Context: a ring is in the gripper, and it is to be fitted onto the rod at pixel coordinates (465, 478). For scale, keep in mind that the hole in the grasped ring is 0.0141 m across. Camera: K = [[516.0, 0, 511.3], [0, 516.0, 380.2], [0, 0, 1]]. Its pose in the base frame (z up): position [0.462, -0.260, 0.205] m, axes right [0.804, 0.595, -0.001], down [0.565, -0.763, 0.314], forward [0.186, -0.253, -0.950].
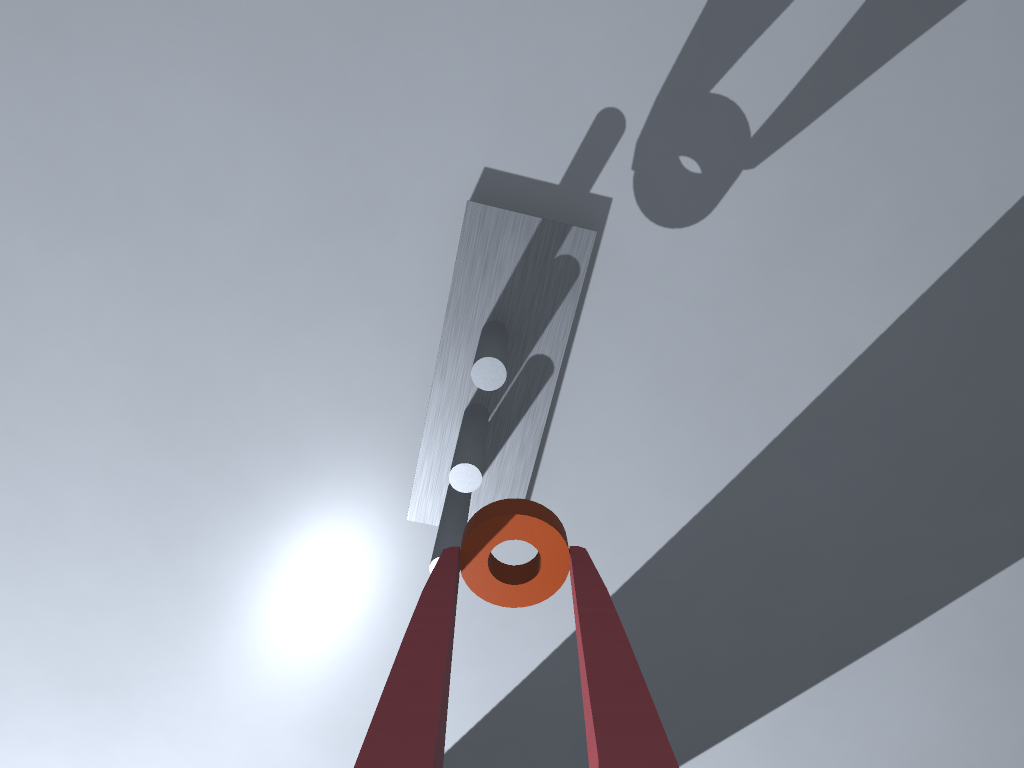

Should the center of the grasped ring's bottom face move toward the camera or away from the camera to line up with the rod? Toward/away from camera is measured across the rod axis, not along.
Toward
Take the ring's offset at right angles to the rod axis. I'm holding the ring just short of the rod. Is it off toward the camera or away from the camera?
It's off away from the camera.
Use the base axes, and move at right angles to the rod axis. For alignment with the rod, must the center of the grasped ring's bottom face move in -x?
Yes
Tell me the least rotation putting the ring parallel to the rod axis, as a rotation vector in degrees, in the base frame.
[0, 0, 0]
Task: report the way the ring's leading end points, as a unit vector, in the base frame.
[0.00, 0.00, -1.00]
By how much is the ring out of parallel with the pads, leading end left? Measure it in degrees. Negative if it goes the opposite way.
0.0
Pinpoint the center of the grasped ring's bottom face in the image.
(514, 543)
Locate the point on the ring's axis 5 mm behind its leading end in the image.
(514, 555)
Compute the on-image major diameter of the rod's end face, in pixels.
33 px
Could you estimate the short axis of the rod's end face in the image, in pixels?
29 px
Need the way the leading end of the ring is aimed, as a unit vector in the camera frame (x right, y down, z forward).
[0.00, -0.31, 0.95]
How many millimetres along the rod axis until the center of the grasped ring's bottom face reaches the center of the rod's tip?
22.1 mm
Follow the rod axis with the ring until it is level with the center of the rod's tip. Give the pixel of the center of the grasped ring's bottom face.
(514, 501)
